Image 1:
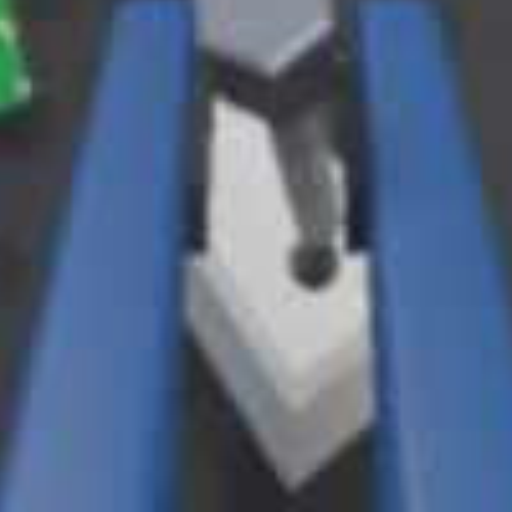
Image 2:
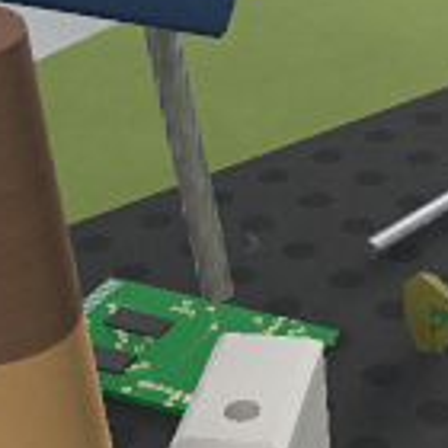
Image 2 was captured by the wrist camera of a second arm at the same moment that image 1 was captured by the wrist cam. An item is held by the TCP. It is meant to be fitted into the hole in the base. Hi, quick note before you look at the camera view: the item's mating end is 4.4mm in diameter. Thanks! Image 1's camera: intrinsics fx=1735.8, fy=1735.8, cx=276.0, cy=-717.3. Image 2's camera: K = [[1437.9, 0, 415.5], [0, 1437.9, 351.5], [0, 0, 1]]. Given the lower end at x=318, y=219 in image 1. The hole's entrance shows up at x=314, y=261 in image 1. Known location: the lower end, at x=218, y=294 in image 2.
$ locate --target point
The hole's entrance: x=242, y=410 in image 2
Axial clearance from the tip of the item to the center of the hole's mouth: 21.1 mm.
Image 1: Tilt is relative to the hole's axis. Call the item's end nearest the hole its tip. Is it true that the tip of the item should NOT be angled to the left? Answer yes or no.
no
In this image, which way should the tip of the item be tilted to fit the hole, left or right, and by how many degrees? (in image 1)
Left, 5 degrees
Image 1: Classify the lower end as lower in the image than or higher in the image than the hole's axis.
lower
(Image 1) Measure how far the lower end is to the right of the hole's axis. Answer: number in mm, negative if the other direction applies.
0.0
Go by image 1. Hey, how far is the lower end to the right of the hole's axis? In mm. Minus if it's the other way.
0.0
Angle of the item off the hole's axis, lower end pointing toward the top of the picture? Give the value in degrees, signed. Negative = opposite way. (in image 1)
3
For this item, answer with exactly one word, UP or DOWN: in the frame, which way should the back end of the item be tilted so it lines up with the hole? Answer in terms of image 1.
UP
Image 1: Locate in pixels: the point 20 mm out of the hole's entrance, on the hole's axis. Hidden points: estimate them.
x=317, y=198
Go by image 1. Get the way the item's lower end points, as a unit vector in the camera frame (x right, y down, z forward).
[0.08, 0.66, 0.75]
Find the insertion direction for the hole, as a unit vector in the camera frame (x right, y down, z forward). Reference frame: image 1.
[0.00, 0.69, 0.72]
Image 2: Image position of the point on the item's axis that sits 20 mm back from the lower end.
x=190, y=164
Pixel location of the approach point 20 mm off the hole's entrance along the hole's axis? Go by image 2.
x=230, y=295
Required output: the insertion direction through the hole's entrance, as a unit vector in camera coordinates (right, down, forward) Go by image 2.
[0.02, 0.83, 0.56]
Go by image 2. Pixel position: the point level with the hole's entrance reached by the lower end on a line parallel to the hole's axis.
x=231, y=417
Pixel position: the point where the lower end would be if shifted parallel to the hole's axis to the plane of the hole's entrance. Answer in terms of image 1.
x=314, y=285
